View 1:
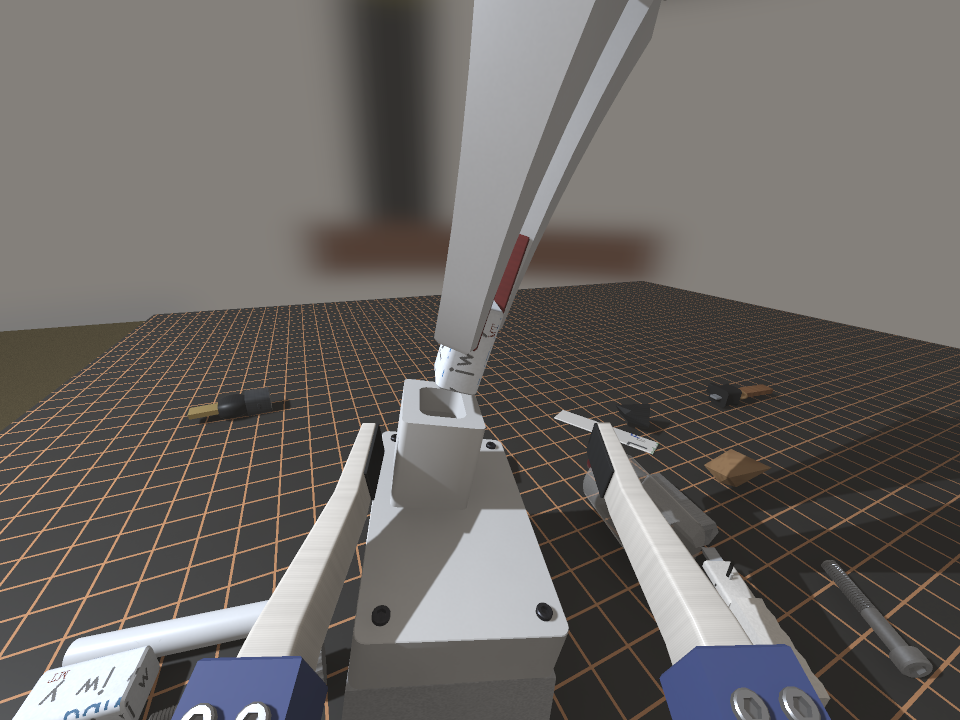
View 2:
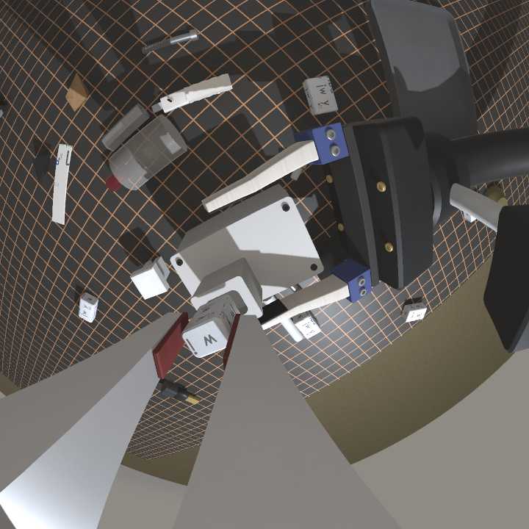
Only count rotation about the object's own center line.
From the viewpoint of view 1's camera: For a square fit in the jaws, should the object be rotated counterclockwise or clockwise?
clockwise
